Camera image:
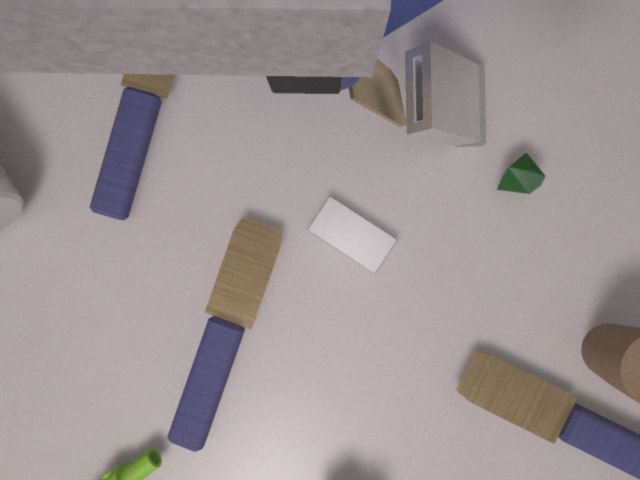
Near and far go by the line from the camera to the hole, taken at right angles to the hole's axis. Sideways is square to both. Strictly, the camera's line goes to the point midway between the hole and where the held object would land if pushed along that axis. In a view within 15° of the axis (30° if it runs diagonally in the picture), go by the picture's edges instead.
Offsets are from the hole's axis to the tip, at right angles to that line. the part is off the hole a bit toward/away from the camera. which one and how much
away, 4.7 mm
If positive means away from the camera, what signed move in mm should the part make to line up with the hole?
-4.7 mm
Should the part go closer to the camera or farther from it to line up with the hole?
Closer
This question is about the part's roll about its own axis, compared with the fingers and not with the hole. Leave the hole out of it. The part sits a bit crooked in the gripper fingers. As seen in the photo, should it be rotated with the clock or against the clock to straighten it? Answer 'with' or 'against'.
with
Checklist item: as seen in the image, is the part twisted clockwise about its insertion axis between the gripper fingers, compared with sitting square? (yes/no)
No
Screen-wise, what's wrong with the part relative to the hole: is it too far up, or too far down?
It's too far down on the screen.
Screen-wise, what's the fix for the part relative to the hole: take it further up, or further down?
Take it further up on the screen.
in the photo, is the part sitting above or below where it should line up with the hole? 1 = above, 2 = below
2
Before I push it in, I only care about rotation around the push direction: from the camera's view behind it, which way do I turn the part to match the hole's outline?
Clockwise
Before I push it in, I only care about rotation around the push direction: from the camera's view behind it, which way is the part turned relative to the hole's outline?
Counterclockwise
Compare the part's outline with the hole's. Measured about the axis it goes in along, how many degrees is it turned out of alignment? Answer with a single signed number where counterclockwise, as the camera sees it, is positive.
+10 degrees
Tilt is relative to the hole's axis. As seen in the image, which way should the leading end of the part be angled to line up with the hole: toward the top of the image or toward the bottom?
top
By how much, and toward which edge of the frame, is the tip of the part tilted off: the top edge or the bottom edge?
8° toward the bottom edge
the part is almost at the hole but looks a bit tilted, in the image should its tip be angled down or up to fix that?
its tip should be angled up.
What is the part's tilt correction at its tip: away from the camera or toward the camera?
The tip needs 15° toward the camera.
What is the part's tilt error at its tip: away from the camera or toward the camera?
The tip is off by 15° away from the camera.
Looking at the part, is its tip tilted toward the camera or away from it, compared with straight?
away
